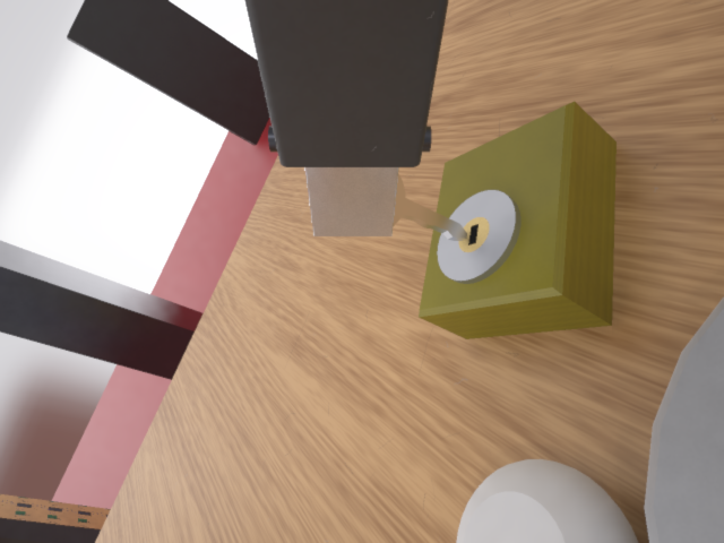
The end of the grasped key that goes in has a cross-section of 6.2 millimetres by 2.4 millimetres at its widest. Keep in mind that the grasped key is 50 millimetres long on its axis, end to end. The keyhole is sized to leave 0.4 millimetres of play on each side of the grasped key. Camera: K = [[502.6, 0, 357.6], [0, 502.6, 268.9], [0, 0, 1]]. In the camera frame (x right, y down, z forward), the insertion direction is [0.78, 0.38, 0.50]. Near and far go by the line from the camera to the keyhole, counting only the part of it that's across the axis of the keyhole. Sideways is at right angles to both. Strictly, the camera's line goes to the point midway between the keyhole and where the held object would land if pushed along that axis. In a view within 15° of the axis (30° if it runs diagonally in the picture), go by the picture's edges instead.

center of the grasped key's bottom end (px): (464, 237)
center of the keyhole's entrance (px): (473, 234)
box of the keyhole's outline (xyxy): [468, 223, 478, 245]
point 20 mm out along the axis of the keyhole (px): (428, 206)

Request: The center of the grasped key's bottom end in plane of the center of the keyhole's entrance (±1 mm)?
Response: yes
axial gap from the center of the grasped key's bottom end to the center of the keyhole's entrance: 0 mm
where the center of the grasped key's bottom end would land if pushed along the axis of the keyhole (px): (465, 237)
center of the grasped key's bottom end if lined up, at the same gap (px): (472, 234)

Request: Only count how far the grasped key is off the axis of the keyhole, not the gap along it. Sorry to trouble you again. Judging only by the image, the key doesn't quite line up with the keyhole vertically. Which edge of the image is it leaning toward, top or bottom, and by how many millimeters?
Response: Bottom, 2 mm

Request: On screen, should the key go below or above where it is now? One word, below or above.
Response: above

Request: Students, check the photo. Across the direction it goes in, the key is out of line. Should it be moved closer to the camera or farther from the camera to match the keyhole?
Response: Closer

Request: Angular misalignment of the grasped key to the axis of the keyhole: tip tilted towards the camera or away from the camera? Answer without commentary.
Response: towards

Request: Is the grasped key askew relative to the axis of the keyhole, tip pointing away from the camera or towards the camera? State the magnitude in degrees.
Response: towards, 8 deg

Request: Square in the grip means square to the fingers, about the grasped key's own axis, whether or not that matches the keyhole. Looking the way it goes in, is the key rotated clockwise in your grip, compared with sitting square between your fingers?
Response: Yes

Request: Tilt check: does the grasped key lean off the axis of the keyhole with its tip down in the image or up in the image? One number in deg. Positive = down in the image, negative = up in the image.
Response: -6

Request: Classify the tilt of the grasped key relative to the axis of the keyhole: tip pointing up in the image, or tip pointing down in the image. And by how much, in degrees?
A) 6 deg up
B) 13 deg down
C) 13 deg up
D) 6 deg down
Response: A
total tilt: 10 deg
